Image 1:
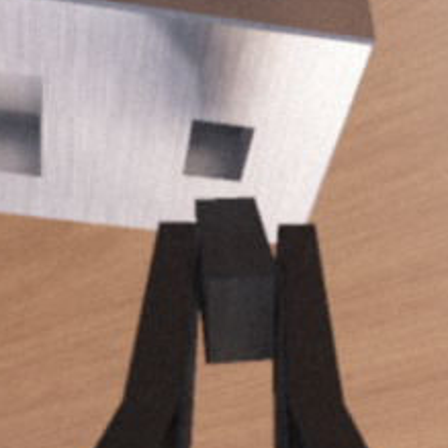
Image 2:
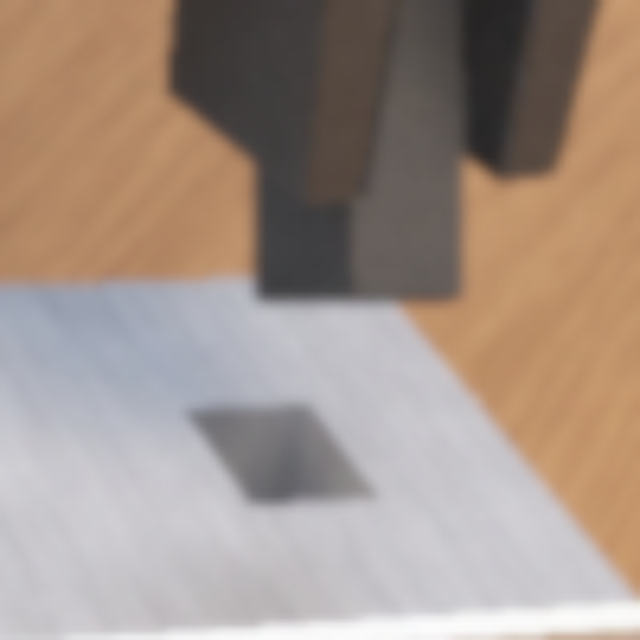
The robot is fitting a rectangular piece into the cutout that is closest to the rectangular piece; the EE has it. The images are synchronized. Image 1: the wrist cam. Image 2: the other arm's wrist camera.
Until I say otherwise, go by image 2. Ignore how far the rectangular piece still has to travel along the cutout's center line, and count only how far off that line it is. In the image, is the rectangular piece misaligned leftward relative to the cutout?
No
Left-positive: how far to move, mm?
3.6 mm
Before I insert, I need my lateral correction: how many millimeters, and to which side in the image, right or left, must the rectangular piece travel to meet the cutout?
3.6 mm, left
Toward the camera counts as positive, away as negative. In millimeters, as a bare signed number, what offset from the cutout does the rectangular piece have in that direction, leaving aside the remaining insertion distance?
2.0
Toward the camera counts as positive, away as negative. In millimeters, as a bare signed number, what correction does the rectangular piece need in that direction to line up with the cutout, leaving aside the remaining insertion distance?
-2.0
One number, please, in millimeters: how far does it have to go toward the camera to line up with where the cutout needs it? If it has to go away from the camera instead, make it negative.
-2.0 mm
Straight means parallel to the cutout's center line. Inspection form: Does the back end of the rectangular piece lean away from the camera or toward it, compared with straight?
The back end leans 27° away from the camera.
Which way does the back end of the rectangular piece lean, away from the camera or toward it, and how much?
Away from the camera, 27 degrees.
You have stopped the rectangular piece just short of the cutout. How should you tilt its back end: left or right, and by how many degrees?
Right, 12°
